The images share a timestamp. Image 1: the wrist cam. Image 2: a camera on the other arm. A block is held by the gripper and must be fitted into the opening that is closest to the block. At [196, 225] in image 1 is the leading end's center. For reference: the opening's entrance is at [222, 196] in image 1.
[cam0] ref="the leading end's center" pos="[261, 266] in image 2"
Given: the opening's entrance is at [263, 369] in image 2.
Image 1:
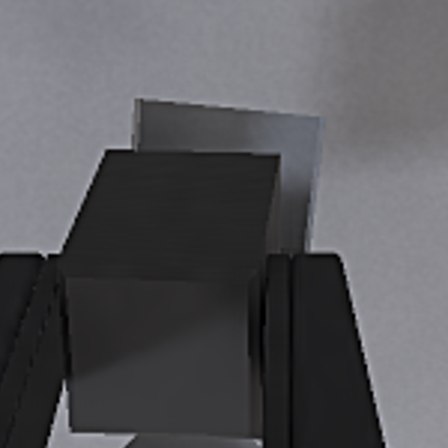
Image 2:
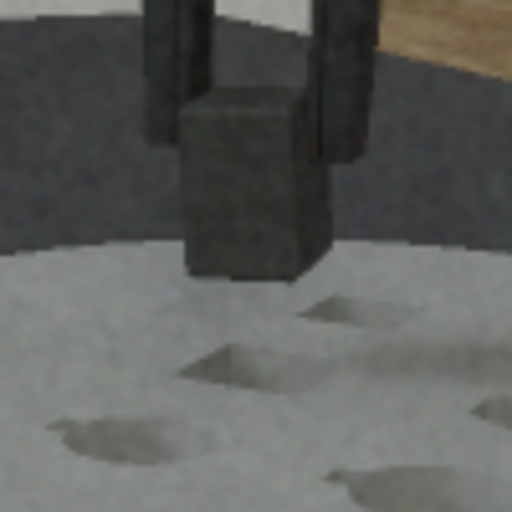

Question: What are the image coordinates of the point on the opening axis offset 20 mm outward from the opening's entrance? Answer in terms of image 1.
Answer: [213, 278]

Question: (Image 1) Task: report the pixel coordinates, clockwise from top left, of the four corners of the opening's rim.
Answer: [134, 98], [326, 117], [305, 289], [122, 272]

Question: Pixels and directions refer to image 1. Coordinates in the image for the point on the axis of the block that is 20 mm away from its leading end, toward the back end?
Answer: [166, 333]

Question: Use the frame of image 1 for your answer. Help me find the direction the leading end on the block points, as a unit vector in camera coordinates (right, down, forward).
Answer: [0.08, -0.45, 0.89]

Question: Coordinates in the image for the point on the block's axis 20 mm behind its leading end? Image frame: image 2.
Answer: [253, 126]

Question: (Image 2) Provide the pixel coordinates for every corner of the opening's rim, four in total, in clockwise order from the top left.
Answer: [169, 375], [231, 342], [354, 362], [298, 397]

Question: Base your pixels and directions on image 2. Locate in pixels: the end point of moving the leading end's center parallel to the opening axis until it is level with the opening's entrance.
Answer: [257, 362]

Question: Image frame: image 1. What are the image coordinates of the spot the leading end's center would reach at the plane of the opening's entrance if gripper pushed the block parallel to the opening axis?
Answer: [204, 172]

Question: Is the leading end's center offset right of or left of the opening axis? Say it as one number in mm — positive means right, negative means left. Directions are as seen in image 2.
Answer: -0.9

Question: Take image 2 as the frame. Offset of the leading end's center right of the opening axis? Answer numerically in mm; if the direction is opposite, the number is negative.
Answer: -0.9

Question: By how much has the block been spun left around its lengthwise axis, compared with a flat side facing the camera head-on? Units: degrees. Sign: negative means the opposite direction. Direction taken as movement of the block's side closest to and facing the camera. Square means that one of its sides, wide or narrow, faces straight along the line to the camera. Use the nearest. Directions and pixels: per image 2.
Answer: 20

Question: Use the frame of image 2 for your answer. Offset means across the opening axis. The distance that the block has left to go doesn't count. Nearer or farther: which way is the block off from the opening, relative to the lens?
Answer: Farther

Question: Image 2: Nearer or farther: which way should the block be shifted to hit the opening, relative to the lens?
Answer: Nearer

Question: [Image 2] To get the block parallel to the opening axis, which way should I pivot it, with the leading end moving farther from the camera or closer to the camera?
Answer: Closer

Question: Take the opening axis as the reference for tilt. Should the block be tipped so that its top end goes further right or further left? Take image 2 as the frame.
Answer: right

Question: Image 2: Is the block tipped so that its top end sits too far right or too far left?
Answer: left

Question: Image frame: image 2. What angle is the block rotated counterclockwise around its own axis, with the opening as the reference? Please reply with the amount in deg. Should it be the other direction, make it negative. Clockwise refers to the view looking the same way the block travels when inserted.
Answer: 6
